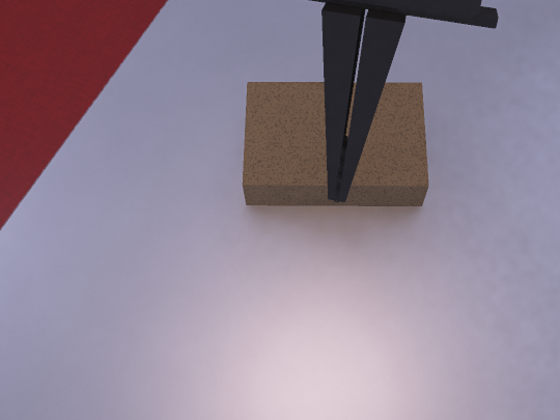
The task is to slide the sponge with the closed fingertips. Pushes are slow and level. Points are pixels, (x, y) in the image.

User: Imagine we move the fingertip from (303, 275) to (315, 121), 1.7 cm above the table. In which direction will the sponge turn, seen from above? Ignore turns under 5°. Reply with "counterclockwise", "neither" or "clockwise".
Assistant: clockwise
